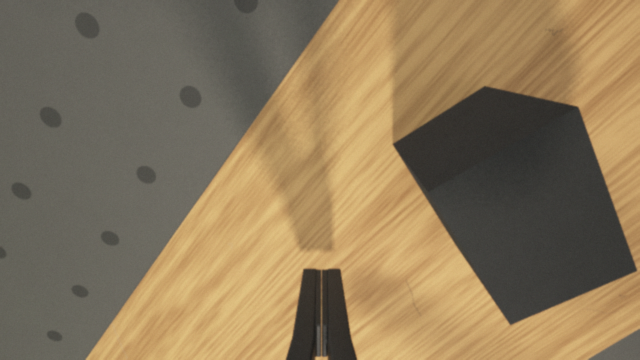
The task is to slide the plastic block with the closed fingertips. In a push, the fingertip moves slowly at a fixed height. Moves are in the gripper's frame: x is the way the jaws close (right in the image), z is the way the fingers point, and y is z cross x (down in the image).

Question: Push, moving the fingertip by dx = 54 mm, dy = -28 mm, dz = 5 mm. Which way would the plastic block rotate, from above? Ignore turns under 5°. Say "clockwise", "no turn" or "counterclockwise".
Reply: counterclockwise

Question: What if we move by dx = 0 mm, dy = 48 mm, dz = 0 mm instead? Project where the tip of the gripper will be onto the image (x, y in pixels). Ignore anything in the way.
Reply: [321, 348]

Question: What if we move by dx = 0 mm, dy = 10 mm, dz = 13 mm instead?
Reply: [321, 276]

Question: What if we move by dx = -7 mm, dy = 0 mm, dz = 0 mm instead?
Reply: [305, 285]

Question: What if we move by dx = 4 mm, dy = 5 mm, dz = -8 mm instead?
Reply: [331, 309]
